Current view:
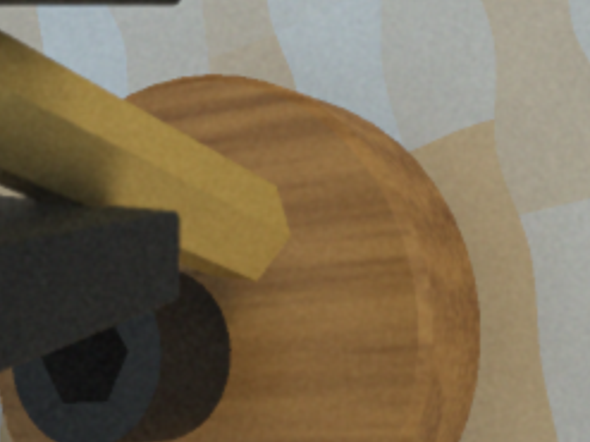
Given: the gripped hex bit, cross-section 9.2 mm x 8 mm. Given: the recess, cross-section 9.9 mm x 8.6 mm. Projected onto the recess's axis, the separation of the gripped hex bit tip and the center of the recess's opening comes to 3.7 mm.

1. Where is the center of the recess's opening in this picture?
(83, 354)
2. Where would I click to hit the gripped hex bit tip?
(246, 232)
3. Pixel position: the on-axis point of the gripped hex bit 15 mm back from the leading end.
(141, 181)
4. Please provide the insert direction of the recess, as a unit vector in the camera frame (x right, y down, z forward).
[0.51, 0.13, 0.85]
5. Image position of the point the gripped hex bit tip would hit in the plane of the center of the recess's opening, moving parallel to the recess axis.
(268, 235)
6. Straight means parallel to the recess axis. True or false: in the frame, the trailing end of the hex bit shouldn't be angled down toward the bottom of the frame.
False
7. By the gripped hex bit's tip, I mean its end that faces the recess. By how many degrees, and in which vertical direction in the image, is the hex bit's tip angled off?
11° down
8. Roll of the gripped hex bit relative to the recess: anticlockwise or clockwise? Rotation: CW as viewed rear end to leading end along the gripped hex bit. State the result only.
clockwise
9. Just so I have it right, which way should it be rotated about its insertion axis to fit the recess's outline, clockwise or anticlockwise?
Anticlockwise
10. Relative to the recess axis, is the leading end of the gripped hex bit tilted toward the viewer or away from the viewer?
toward
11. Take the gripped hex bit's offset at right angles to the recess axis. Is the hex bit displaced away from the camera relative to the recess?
No
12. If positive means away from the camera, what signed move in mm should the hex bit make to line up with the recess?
+19 mm
